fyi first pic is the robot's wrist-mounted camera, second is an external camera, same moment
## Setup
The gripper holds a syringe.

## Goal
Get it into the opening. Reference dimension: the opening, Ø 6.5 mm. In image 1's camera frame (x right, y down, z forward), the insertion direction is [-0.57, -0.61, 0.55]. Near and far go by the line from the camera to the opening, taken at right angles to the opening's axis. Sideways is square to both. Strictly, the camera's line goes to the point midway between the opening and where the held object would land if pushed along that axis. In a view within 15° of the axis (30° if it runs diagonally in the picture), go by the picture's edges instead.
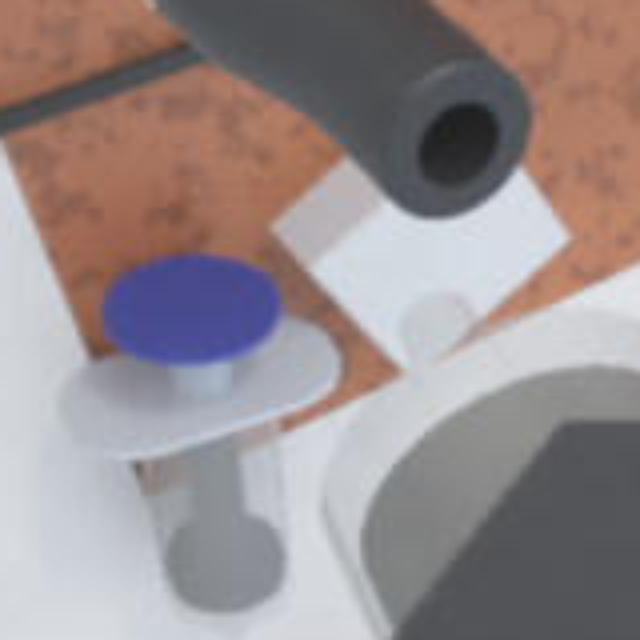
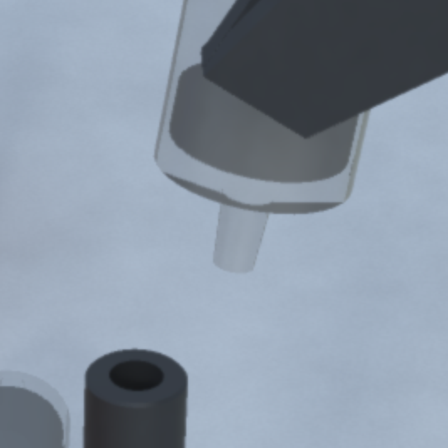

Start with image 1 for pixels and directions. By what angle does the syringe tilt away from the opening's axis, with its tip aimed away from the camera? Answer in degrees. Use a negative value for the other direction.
-1
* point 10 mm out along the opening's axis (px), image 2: [138, 305]
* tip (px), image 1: [434, 320]
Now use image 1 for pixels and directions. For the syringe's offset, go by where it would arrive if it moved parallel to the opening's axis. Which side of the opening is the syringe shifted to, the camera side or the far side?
The camera side, 5.6 mm.
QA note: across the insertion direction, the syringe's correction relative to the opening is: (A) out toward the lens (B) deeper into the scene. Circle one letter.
B
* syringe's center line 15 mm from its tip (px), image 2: [257, 147]
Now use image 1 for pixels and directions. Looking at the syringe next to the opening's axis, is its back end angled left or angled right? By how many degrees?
left, 10°
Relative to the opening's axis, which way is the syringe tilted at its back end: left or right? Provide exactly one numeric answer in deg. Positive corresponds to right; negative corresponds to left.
-10
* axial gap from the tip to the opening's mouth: 15.6 mm
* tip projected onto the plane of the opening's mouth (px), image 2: [227, 374]
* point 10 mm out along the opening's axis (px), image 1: [535, 217]
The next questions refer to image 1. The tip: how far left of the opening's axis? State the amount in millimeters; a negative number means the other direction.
+9.2
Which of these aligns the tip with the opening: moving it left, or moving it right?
right
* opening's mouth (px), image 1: [459, 145]
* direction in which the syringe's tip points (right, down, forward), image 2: [-0.12, 0.89, 0.45]
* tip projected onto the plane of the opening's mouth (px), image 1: [318, 195]
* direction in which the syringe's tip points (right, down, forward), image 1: [-0.44, -0.73, 0.52]
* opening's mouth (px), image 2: [136, 375]
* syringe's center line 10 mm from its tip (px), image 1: [495, 433]
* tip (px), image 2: [233, 263]
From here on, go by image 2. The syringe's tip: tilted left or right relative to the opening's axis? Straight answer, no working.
left
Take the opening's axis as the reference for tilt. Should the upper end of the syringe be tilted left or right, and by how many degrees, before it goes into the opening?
Left, 8 degrees
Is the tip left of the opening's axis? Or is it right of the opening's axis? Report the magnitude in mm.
right, 10.7 mm
